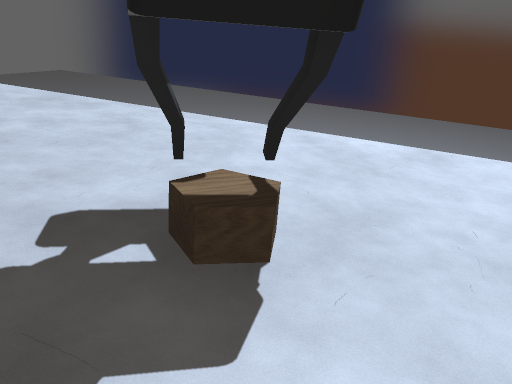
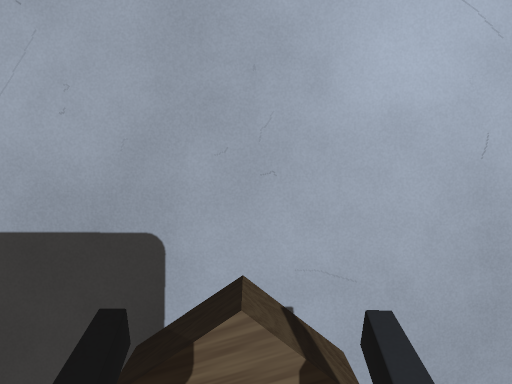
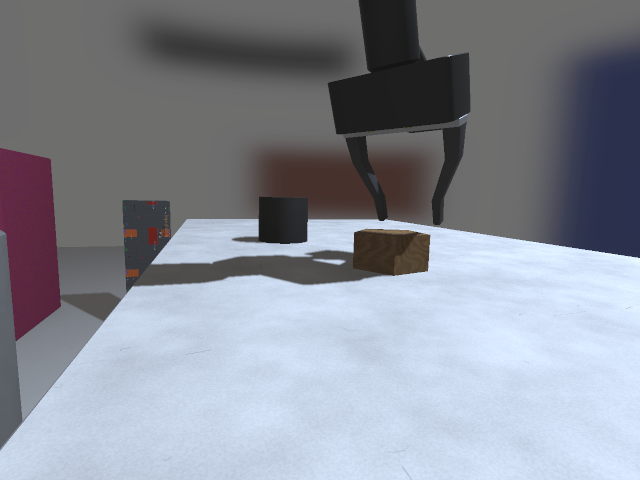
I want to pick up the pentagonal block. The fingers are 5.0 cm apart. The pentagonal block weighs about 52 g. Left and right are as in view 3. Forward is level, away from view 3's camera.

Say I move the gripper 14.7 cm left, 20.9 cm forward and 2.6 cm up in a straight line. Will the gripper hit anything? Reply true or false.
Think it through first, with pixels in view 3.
Path of the gripper's tip: [409, 220] to [279, 191]
Height above the table: 4.1 cm to 6.7 cm
After 13.7 cm, a finger hits the plastic cylinder at [303, 198].
Answer: true
